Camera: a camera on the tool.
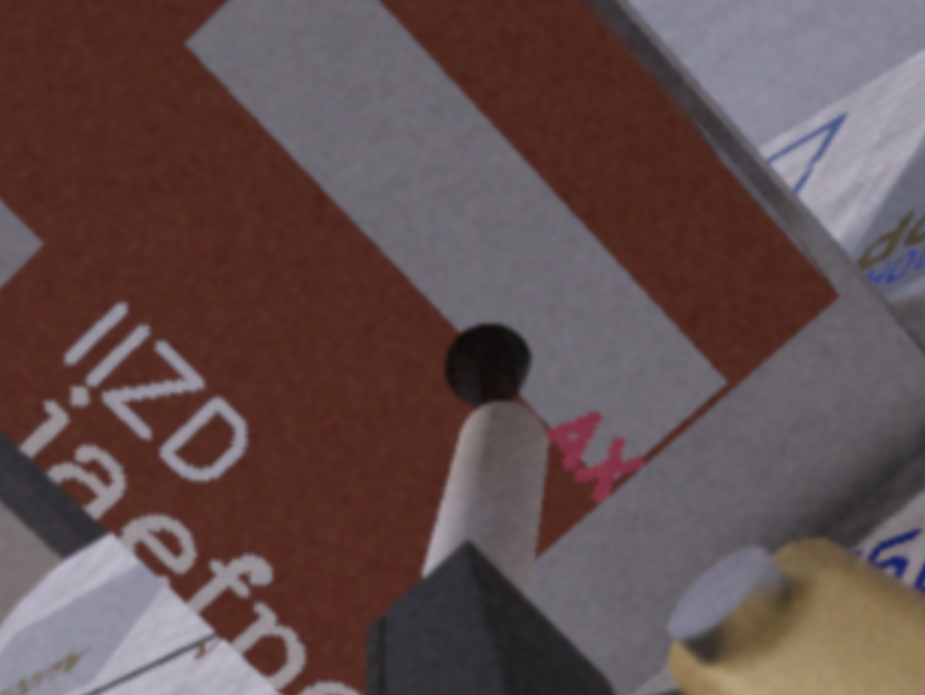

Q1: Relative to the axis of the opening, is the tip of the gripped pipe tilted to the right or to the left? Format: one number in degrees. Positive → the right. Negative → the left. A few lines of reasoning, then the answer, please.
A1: Tip at (503, 444)
30 mm back along its center line: (484, 545)
If it were straight, that would be at (521, 569)
The difference has a component of 33.7 px to the left
At about 13.5 px/mm, that's 33.7 / 13.5 = 2.5 mm
Its rear end leans asin(2.5 / 30) = 5° that way, so its tip points to the right
So: 5
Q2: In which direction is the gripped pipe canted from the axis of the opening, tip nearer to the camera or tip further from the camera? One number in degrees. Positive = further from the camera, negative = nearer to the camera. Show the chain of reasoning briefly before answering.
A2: Tip at (503, 444)
30 mm back along its center line: (484, 545)
If it were straight, that would be at (521, 569)
The difference has a component of 28.1 px nearer to the camera
At about 12.63 px/mm, that's 28.1 / 12.63 = 2.2 mm
Its rear end leans asin(2.2 / 30) = 4° that way, so its tip points further from the camera
So: 4
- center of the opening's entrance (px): (488, 366)
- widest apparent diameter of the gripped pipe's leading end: 88 px
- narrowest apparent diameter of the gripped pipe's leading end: 85 px
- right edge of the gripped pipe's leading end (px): (547, 439)
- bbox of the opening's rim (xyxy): [444, 323, 533, 409]
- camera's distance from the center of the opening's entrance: 22.3 cm
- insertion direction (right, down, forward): [0.00, -0.42, 0.91]
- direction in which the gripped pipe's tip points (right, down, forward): [0.10, -0.36, 0.93]
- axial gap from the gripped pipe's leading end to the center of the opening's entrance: 22.3 mm
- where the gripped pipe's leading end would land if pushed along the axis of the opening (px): (493, 372)
